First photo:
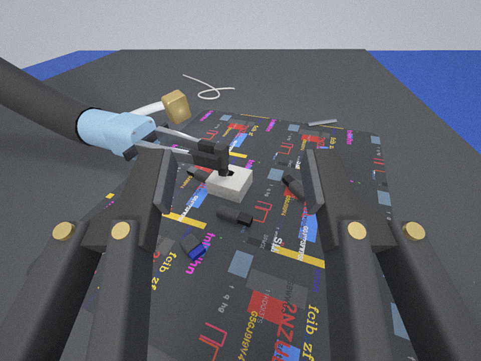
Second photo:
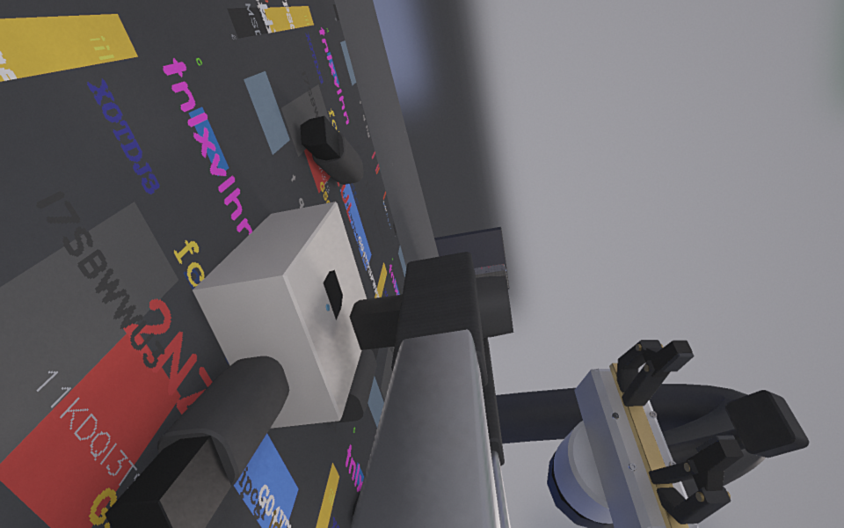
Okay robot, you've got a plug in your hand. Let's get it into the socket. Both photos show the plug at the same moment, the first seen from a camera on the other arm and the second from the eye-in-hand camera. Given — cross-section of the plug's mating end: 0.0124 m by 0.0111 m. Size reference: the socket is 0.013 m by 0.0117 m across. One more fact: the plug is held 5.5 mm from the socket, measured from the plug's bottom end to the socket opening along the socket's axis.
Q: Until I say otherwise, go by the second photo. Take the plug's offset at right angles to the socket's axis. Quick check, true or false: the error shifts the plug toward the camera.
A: False
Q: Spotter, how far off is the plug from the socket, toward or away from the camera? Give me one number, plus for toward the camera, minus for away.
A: -1.7 mm
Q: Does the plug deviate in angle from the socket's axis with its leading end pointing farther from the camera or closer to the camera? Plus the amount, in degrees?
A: 0 degrees
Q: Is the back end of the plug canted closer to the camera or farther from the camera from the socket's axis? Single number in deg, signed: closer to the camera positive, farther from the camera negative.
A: 0
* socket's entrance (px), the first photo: [229, 173]
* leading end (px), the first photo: [224, 173]
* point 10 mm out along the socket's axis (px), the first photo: [229, 167]
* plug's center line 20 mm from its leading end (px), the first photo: [222, 162]
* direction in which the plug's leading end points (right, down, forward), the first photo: [0.06, 0.73, 0.68]
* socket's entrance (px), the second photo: [334, 292]
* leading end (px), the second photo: [358, 322]
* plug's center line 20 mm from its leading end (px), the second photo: [423, 314]
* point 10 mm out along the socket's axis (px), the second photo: [366, 287]
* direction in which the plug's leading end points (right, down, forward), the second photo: [-0.98, 0.14, 0.16]
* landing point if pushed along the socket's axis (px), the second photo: [340, 324]
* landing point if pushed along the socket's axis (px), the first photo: [224, 176]
